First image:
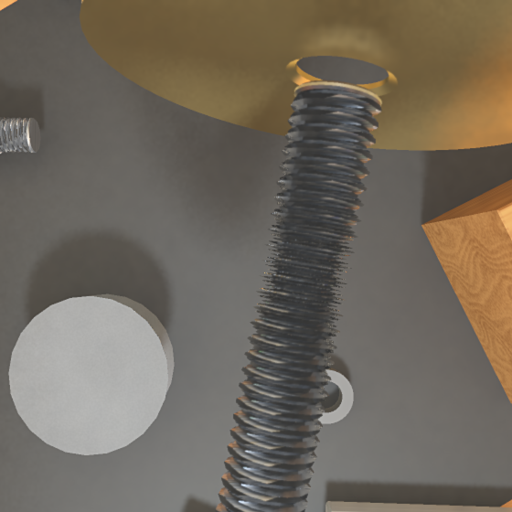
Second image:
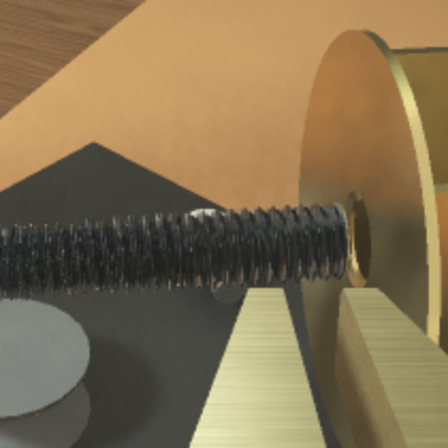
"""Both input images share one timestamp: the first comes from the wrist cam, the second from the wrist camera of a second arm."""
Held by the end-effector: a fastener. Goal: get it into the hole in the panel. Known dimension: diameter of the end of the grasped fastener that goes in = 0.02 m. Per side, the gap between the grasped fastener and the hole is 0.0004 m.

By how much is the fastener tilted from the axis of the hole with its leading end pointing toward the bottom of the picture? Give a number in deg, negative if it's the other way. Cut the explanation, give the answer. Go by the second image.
0.0

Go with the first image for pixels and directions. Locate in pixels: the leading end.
(338, 95)

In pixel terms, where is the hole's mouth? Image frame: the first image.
(340, 78)

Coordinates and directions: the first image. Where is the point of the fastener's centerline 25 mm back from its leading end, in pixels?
(317, 206)

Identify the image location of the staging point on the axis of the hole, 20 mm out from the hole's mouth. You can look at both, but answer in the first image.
(324, 167)

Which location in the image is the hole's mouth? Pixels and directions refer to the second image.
(355, 240)

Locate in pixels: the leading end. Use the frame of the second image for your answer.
(341, 241)

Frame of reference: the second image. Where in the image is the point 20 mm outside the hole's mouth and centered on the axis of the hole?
(277, 245)

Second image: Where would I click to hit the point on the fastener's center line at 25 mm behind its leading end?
(242, 247)

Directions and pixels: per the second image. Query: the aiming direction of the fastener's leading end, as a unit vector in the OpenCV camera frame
[0.99, -0.07, 0.09]

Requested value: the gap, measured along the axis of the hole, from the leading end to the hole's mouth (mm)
3.7

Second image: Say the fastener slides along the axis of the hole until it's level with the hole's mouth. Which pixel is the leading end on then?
(356, 240)

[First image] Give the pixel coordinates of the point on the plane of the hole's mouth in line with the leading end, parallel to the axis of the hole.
(341, 78)

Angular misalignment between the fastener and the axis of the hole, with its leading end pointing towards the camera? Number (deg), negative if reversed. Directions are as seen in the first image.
0.1
